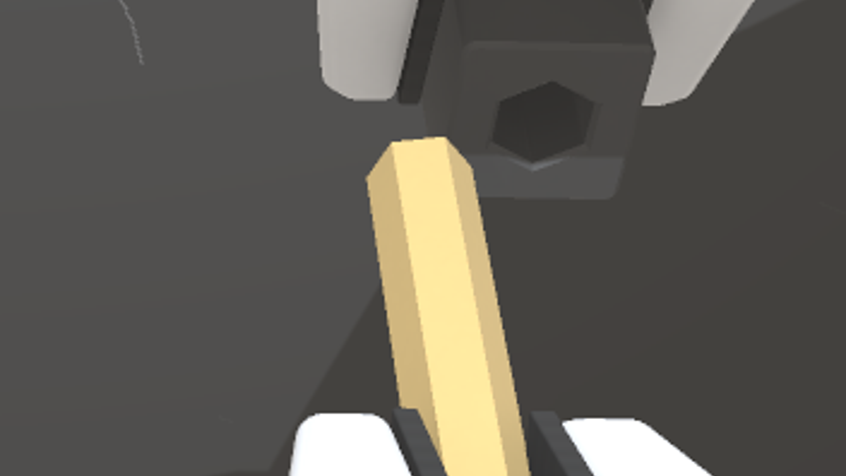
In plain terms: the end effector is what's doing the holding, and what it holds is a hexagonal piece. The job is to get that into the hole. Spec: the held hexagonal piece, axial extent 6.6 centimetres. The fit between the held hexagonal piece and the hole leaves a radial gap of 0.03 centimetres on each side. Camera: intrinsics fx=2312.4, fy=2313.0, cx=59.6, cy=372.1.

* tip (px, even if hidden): (418,167)
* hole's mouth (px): (543,126)
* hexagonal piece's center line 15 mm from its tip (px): (444,321)
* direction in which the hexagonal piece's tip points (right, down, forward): [-0.02, -0.75, 0.66]
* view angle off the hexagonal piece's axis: 44°
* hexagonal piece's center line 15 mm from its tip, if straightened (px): (441,318)
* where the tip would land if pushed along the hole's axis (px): (408,104)
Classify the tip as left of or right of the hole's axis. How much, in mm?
9.3 mm left
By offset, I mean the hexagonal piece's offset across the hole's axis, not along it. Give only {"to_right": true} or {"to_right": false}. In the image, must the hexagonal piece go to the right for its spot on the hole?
{"to_right": true}
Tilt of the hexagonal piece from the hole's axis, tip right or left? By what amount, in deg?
1° left
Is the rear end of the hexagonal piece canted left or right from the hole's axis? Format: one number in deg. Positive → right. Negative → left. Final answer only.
1
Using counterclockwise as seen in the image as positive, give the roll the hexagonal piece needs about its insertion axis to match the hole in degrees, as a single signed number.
21
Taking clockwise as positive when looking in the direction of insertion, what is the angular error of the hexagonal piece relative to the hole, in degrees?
21°
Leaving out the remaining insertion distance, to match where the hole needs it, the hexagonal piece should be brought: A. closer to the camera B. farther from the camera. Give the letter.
B
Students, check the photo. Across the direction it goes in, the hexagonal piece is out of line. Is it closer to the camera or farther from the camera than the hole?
Closer
